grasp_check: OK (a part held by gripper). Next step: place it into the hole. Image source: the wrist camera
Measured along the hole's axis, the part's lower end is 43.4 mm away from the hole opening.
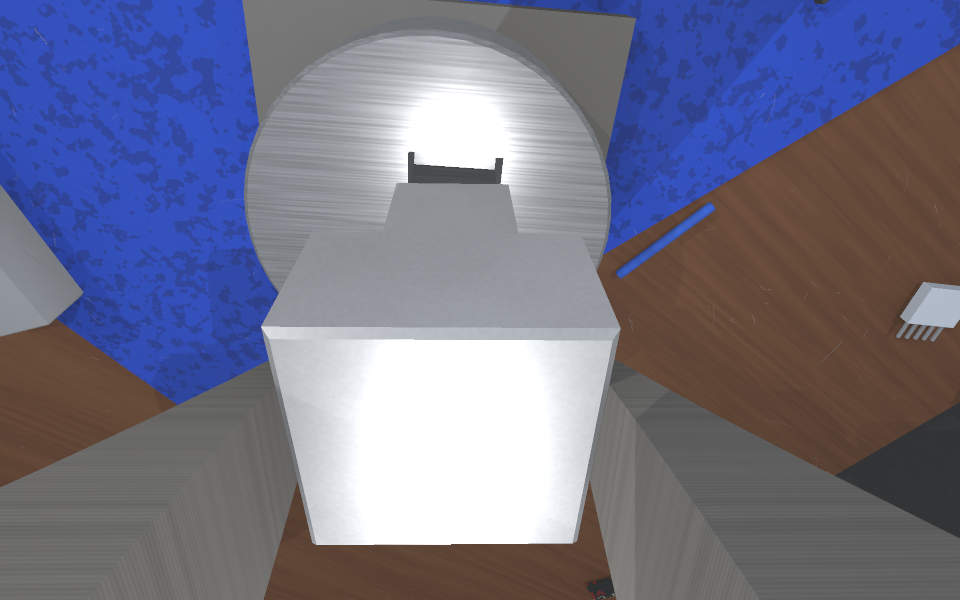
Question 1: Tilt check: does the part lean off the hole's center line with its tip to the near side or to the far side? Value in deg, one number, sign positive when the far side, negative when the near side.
0
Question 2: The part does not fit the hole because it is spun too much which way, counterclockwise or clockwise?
counterclockwise
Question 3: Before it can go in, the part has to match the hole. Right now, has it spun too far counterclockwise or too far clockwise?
counterclockwise
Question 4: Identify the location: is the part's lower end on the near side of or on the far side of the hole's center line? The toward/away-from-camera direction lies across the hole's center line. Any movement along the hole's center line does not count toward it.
near side
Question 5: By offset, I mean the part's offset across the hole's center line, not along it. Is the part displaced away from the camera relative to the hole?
No
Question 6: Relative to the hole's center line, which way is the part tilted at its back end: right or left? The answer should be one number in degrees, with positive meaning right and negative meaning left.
0
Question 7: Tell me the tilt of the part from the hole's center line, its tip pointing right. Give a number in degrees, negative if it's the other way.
0
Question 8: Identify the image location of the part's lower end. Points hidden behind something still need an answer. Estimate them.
x=452, y=202
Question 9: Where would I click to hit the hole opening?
x=454, y=175
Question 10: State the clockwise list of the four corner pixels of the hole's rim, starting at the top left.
x=408, y=151, x=503, y=158, x=499, y=198, x=407, y=192
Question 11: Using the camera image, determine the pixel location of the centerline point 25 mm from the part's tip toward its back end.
x=451, y=245
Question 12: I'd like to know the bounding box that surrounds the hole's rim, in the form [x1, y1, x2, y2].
[407, 151, 503, 198]
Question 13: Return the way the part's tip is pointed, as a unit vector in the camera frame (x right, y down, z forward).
[-0.02, -0.54, 0.84]
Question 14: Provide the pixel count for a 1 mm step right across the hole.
2.9
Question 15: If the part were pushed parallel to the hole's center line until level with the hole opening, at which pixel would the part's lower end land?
x=454, y=152
